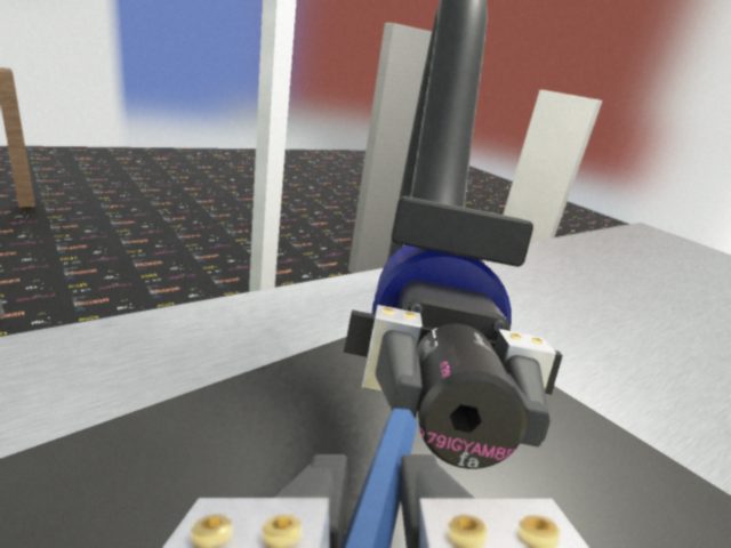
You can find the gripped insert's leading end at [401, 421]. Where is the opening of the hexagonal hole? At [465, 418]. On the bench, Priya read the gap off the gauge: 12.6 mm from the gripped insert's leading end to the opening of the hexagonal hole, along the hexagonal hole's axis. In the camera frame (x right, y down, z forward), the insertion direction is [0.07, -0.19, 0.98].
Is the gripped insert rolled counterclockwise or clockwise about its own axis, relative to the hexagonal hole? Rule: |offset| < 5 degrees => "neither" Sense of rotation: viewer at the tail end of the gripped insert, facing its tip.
Counterclockwise
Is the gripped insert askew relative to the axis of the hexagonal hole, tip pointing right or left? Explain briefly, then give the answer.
Tip at [401, 421]
30 mm back along its center line: [381, 492]
If it were straight, that would be at [402, 500]
The difference has a component of 19.2 px left
At about 5.19 px/mm, that's 19.2 / 5.19 = 3.7 mm
Its tail end leans asin(3.7 / 30) = 7° that way, so its tip points right
=> Right
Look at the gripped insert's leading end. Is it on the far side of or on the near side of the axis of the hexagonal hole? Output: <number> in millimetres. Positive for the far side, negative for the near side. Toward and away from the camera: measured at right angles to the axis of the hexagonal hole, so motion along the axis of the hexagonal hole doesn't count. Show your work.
Tip at [401, 421], hexagonal hole at [465, 418]
Gap along the axis ≈ 12.6 mm
Pushed straight in, it lands at [401, 399]
Its miss has a component of 26.3 px to the near side
Scale that way ≈ 3.3 px/mm
Offset = 26.3 / 3.3 = 8.0 mm
=> -8.0
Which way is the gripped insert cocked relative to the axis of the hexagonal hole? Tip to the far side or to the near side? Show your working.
Tip at [401, 421]
30 mm back along its center line: [381, 492]
If it were straight, that would be at [402, 500]
The difference has a component of 9.2 px to the near side
At about 4.7 px/mm, that's 9.2 / 4.7 = 2.0 mm
Its tail end leans asin(2.0 / 30) = 4° that way, so its tip points to the far side
=> Far side
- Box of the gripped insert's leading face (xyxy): [387, 408, 416, 435]
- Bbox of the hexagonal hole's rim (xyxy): [449, 404, 481, 432]
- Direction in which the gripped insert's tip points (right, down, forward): [0.21, -0.14, 0.97]
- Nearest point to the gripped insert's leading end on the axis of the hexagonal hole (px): [472, 443]
